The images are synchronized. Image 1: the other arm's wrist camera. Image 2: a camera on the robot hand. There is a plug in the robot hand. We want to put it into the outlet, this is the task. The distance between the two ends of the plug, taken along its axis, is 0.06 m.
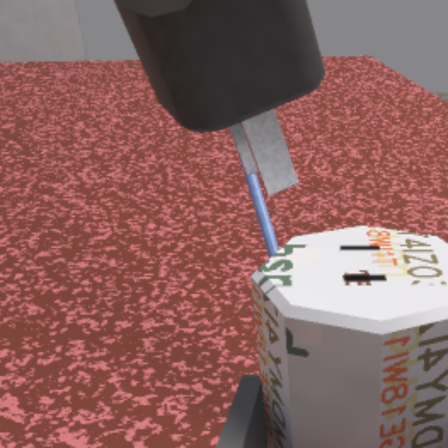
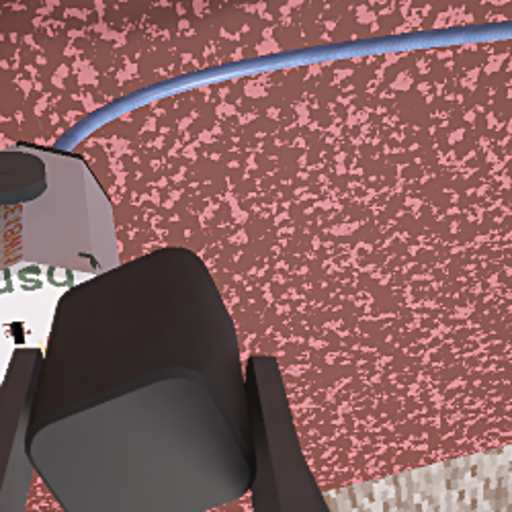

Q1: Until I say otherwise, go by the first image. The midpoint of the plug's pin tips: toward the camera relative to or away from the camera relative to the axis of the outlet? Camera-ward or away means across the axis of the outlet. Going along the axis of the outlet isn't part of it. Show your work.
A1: The first image: tip at [271, 179], outlet at [362, 262]
The second image: tip at [147, 283], outlet at [45, 329]
Let g be the gap along the axis, d the offset away from the first image's camera, and s the offset to the right in the first image
s ≈ -16.2 mm
In the first image it looks 15.5 mm out along the axis: 0.91 g + 0.41 d + 0.03 s = 15.5
In the second image it looks 21.5 mm across the axis (right is positive): 0.99 d + 0.12 s = 21.5
Solving: g = 6.9 mm, d = 23.7 mm
Answer: Away

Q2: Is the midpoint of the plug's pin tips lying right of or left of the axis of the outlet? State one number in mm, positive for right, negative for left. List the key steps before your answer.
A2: Tip at [271, 179], outlet at [362, 262]
Gap along the axis ≈ 7.0 mm
Pushed straight in, it lands at [274, 214]
Its miss has a component of 86.0 px left
Scale that way ≈ 5.3 px/mm
Offset = 86.0 / 5.3 = 16.2 mm
Answer: -16.2

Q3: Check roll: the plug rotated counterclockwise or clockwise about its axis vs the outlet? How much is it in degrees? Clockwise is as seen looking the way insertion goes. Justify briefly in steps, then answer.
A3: Across its tip, its midline runs from [257, 185] to [286, 173]
Matched to the outlet, that would run from [256, 183] to [287, 175]
So it's rolled about 22° counterclockwise
Answer: 22° counterclockwise

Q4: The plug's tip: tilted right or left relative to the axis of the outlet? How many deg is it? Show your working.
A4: Tip at [271, 179]
20 mm back along its center line: [234, 73]
If it were straight, that would be at [264, 66]
The difference has a component of 29.8 px left
At about 5.72 px/mm, that's 29.8 / 5.72 = 5.2 mm
Its back end leans asin(5.2 / 20) = 15° that way, so its tip points right
Answer: 15° right

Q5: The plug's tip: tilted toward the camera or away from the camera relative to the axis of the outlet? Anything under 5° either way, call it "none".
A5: Away

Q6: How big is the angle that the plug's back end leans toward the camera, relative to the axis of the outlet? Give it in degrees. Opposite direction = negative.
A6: 7

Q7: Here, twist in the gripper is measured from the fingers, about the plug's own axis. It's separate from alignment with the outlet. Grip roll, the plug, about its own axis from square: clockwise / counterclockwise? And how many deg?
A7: 28° counterclockwise
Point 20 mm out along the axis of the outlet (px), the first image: [363, 145]
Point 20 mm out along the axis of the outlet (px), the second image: [48, 395]
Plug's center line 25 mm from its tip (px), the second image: [145, 344]
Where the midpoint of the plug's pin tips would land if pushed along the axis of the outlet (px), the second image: [143, 262]

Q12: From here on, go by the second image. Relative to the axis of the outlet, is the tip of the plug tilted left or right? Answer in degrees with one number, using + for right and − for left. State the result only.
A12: 7

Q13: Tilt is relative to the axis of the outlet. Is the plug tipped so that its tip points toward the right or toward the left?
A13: Its tip points toward the right.
